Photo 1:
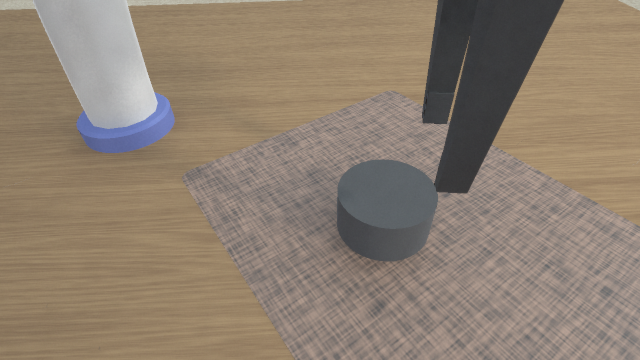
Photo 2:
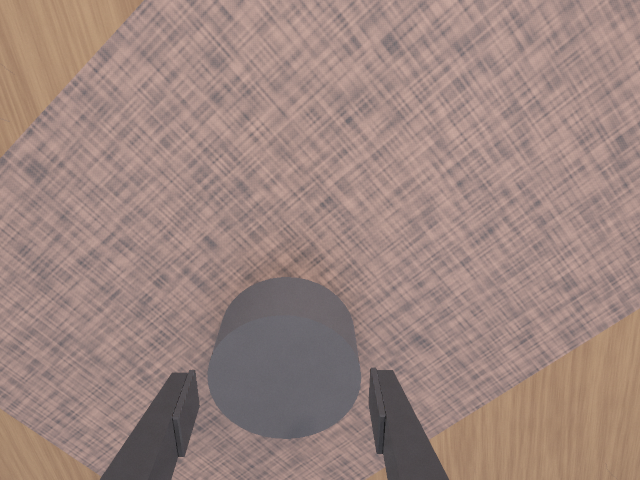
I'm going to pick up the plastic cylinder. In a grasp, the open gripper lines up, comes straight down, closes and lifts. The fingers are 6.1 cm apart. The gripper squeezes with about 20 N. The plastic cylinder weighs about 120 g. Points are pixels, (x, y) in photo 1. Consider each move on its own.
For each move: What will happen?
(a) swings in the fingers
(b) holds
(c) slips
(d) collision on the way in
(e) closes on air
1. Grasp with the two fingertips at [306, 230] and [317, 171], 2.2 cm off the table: e
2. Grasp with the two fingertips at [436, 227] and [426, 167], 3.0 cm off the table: c
